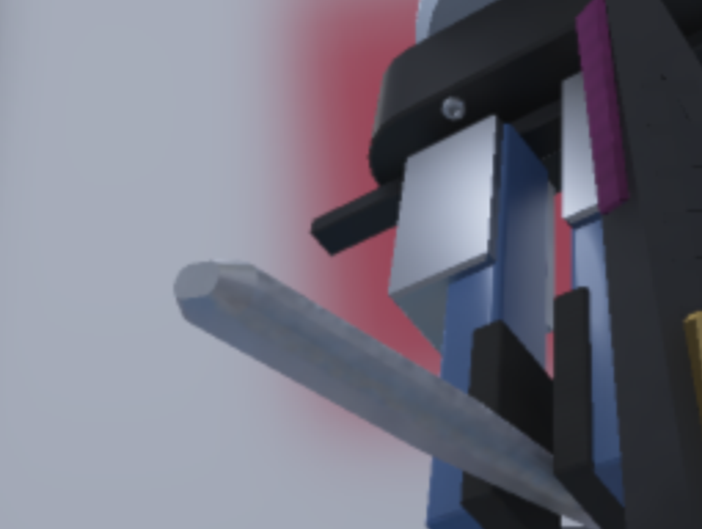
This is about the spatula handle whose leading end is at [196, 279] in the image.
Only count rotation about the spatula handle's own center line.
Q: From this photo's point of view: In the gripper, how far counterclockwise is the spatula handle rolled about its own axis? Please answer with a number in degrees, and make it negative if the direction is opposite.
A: -18
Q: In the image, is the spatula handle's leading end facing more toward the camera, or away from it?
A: Toward
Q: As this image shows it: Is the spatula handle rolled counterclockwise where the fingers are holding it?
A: No
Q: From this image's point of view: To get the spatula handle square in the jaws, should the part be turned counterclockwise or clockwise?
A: Counterclockwise
